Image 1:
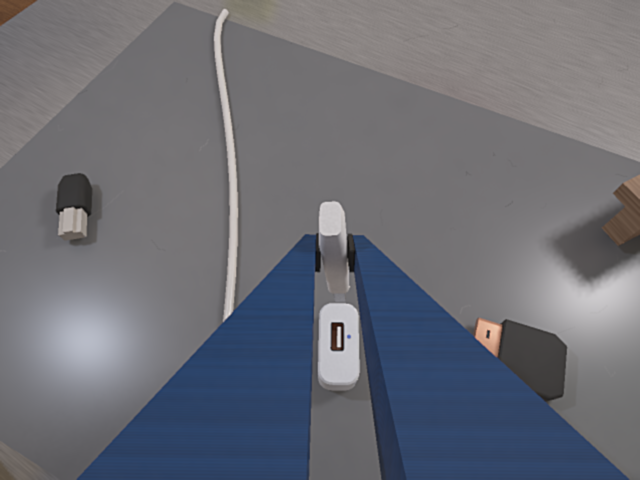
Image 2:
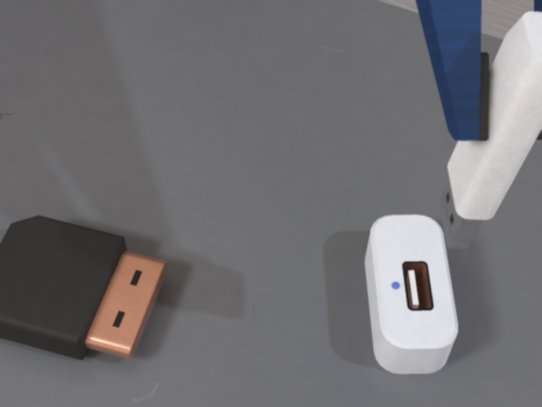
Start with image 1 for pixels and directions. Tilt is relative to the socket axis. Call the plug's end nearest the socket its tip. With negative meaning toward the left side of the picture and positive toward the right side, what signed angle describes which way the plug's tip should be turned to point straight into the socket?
-5.7°
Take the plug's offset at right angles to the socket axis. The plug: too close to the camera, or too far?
Too far
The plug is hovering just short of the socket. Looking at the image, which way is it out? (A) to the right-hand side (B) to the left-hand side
B
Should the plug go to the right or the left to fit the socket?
It should go to the right.
